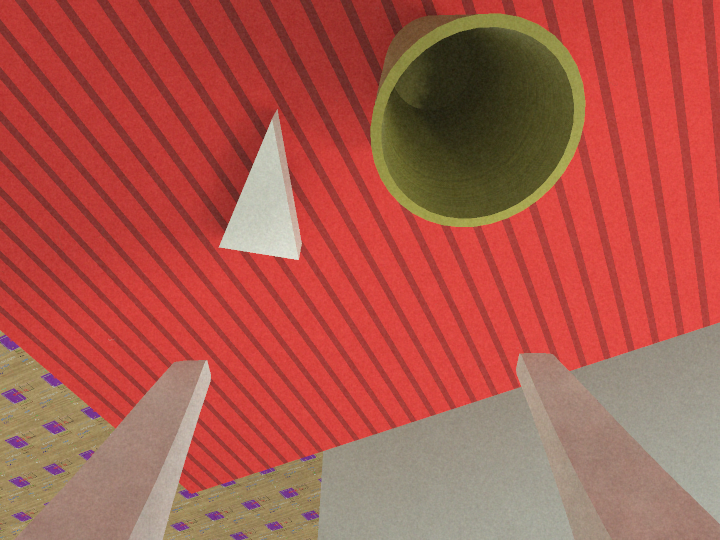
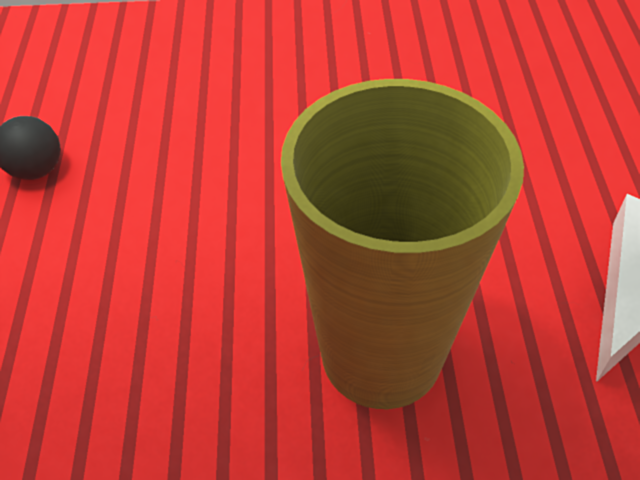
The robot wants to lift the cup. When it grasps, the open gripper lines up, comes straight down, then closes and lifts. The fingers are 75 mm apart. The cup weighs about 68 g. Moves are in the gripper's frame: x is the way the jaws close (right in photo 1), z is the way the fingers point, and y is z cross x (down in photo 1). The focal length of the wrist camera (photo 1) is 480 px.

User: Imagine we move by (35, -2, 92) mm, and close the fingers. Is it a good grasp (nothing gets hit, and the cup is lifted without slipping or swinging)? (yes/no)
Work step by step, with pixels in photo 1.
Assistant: Open fingertips: (354, 199) and (540, 195)
Their height above the table: 90 mm
Way in: clear.
The fingers overlap it by 23 mm from their tips.
They only catch its edge, so the first finger pushes it aside.
Answer: no

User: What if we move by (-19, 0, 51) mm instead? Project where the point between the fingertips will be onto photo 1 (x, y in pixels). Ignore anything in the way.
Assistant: (304, 256)

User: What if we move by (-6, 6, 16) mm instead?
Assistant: (340, 340)
